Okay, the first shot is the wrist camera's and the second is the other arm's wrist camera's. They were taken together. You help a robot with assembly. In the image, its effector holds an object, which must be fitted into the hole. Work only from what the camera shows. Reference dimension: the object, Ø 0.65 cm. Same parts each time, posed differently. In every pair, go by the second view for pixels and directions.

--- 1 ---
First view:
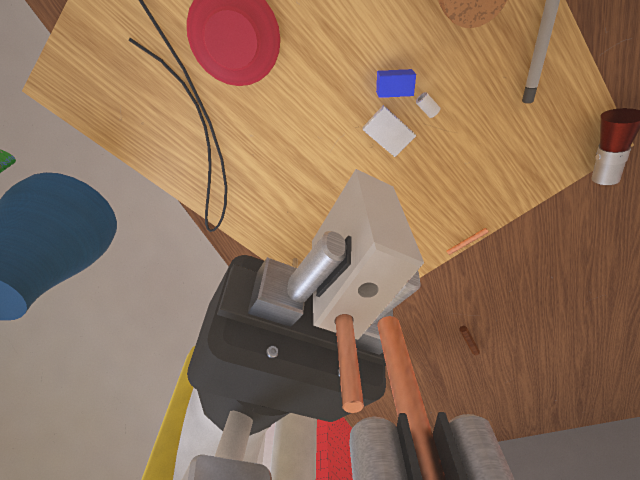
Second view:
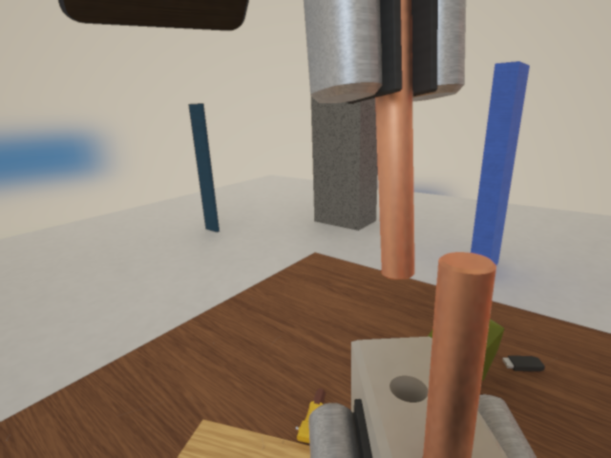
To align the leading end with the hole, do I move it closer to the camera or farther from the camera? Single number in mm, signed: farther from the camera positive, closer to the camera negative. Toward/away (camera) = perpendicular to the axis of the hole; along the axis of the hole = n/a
-7

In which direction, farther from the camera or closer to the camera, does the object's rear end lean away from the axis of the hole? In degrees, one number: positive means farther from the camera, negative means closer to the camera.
3

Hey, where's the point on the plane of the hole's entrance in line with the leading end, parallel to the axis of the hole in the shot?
(394, 364)

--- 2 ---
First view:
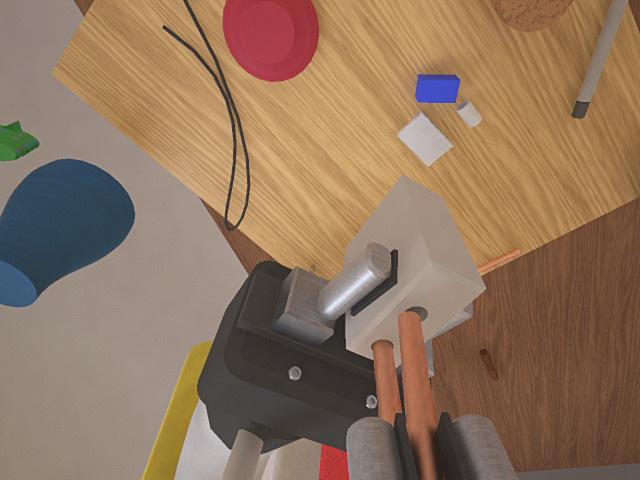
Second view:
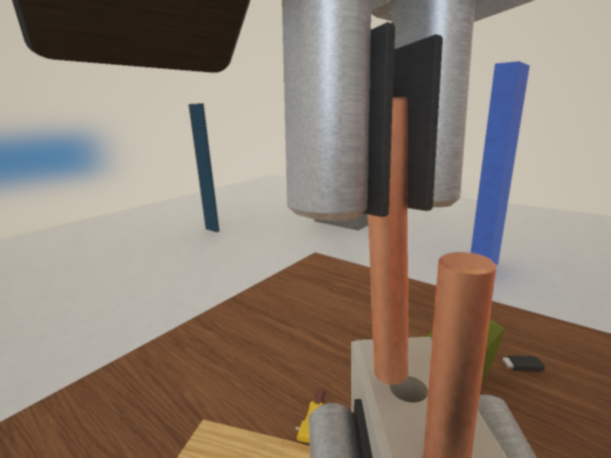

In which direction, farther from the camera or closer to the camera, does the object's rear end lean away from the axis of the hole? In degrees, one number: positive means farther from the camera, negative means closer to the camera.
-3

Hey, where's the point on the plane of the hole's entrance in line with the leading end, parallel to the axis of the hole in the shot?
(390, 387)

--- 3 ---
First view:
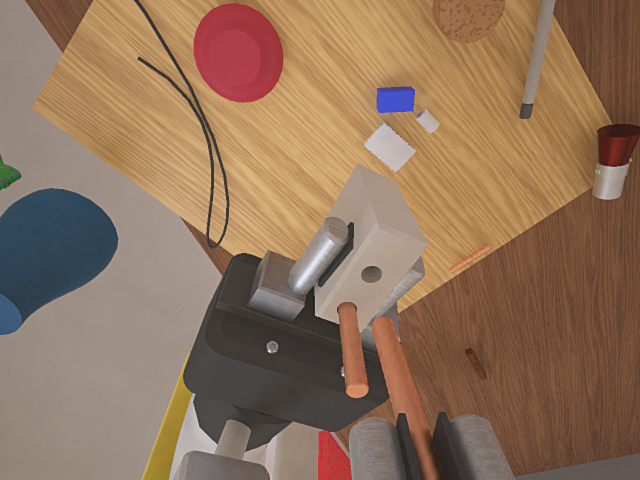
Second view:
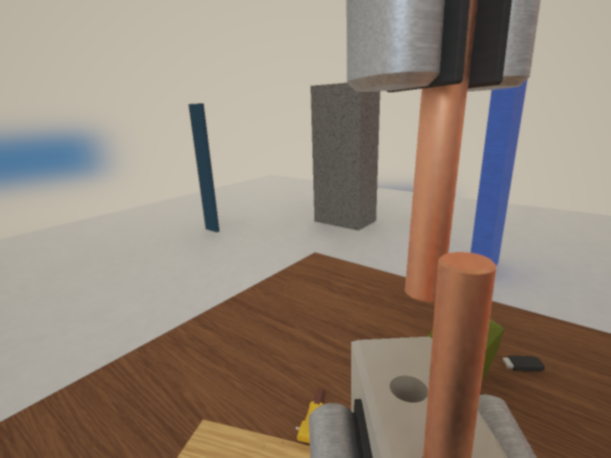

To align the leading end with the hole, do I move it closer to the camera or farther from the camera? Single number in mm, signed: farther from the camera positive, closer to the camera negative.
1

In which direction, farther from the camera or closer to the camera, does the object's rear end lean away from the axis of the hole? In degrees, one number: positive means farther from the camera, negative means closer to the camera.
2

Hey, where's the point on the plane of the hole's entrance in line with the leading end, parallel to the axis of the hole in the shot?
(417, 395)

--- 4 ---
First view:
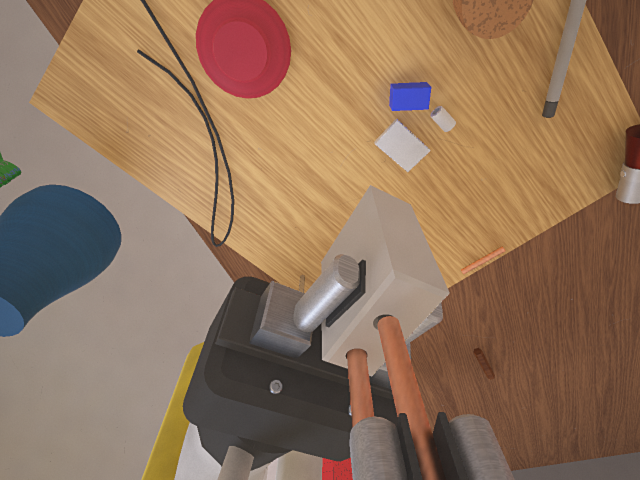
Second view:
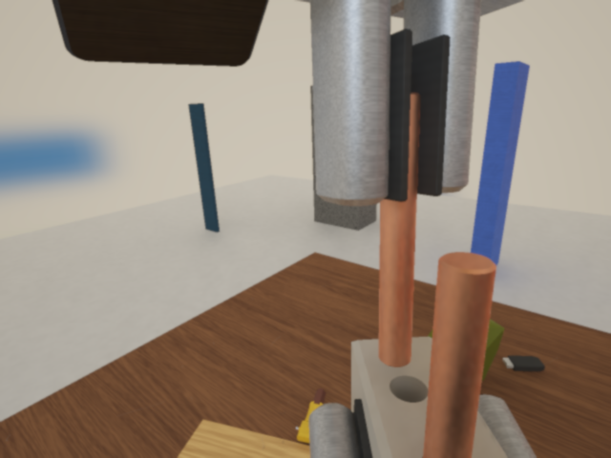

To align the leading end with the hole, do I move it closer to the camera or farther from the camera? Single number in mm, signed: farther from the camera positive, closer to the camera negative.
-3

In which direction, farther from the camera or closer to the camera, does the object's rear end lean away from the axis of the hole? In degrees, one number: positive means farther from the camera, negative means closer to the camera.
3

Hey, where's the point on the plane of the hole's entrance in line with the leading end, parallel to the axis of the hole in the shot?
(393, 375)

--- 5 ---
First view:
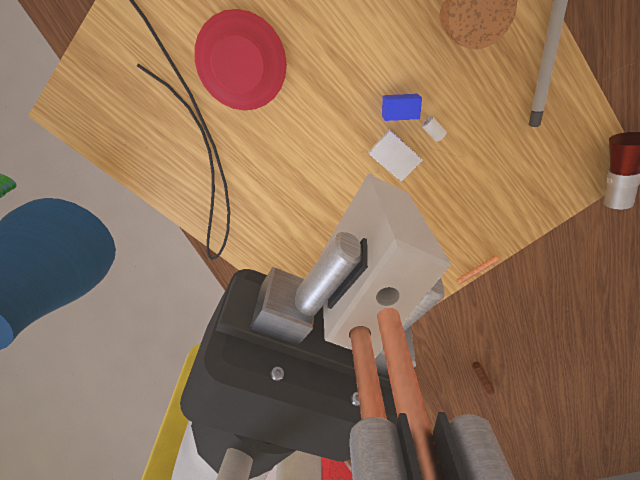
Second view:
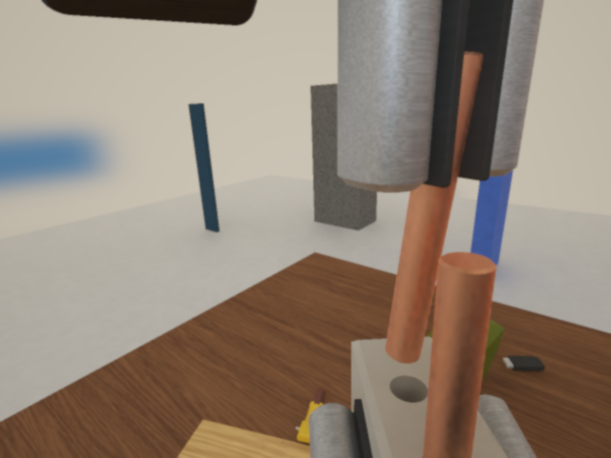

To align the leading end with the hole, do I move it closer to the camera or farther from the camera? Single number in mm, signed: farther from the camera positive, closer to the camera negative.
1

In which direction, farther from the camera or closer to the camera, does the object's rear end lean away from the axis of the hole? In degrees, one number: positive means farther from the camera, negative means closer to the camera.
-5

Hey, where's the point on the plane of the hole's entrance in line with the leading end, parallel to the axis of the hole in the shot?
(400, 390)

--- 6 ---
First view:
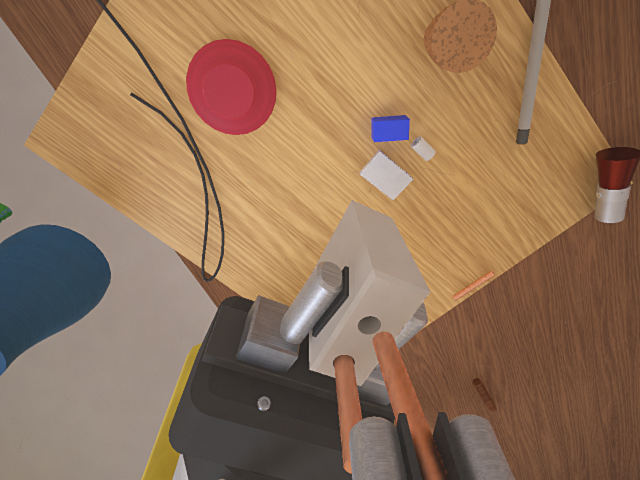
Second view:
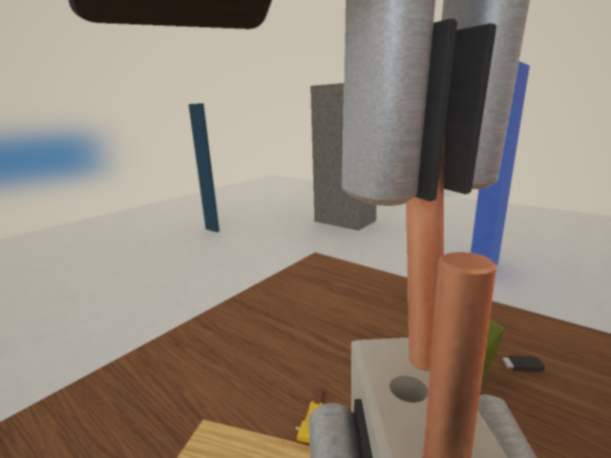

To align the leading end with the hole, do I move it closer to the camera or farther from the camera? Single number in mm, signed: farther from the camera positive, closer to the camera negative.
-2

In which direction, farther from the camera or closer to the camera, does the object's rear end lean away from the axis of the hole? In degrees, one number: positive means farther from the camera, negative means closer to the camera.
5

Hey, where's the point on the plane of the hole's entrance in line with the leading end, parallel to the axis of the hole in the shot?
(424, 385)
